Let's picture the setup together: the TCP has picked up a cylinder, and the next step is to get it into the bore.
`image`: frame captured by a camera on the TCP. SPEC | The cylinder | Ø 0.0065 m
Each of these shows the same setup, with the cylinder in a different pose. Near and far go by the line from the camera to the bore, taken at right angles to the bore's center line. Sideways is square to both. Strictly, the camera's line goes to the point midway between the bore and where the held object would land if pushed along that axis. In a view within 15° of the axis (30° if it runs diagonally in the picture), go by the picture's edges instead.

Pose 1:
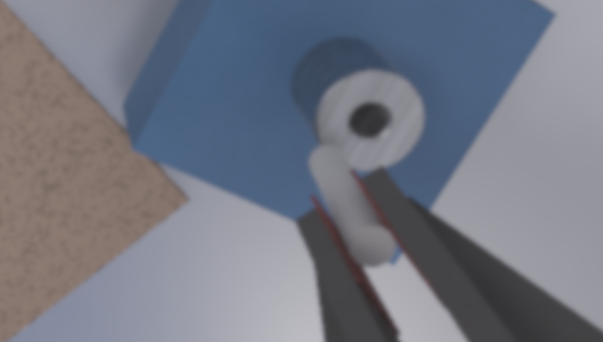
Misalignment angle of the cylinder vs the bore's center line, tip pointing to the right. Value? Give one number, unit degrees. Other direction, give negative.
2
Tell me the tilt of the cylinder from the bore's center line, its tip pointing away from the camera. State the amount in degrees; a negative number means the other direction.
6

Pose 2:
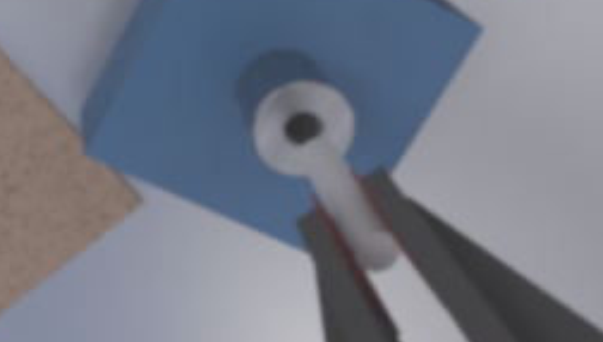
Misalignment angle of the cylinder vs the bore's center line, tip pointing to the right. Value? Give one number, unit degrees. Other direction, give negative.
0
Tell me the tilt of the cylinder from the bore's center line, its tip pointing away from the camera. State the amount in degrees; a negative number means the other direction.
0

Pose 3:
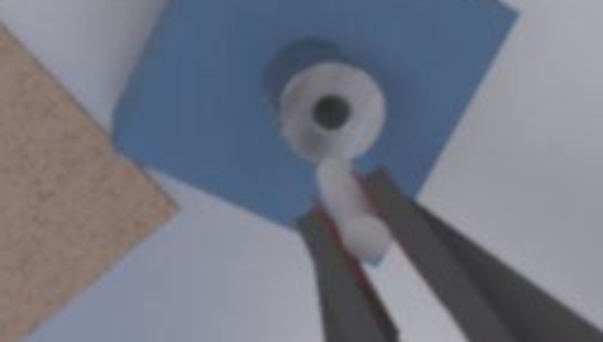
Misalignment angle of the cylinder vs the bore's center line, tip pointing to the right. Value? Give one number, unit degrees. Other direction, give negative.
6
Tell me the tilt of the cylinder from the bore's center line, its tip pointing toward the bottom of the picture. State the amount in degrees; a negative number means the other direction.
6

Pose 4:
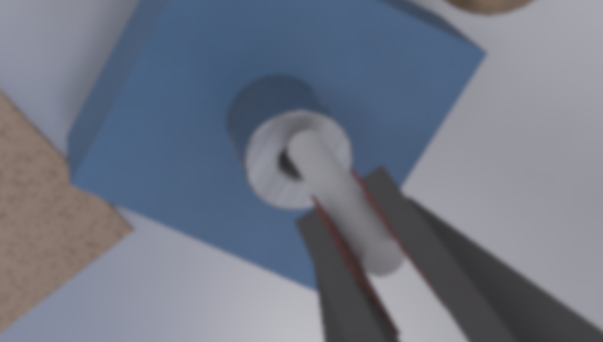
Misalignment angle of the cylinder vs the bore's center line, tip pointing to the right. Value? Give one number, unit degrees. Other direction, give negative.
-3
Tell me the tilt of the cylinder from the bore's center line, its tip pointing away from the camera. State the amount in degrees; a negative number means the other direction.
-8

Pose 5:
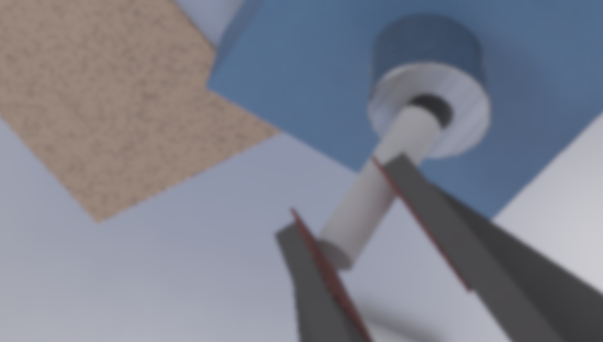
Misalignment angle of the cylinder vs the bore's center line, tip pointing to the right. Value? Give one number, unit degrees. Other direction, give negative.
25
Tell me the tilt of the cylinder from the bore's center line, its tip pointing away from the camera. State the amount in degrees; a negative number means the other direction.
-11

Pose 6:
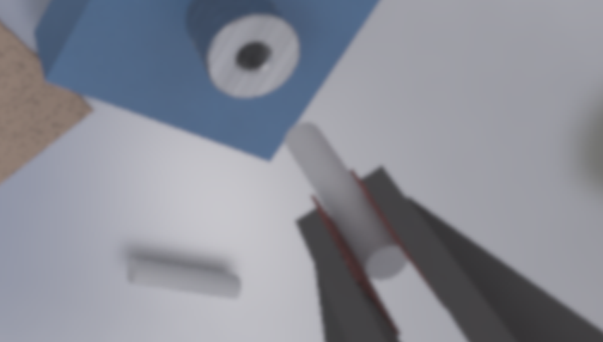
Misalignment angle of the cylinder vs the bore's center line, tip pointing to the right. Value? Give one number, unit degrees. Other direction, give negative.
-2
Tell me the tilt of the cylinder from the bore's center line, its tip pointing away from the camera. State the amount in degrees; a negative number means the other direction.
-2

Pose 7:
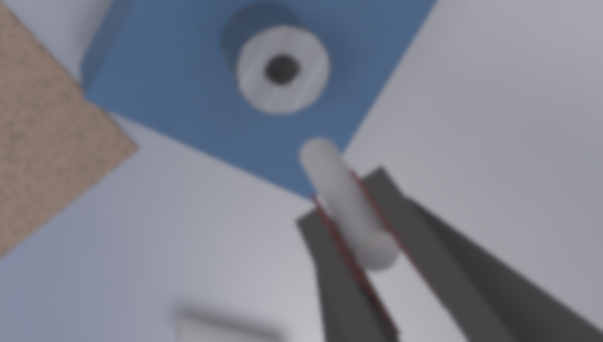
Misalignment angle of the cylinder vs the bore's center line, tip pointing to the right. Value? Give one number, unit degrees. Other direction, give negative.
0
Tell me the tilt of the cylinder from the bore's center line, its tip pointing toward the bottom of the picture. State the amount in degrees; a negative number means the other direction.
0

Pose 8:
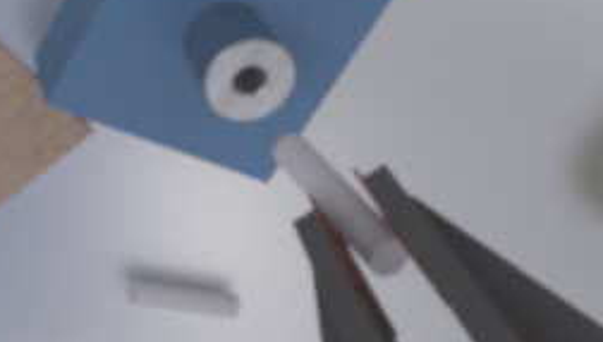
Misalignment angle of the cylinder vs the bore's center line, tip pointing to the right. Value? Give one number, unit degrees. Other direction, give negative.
-8
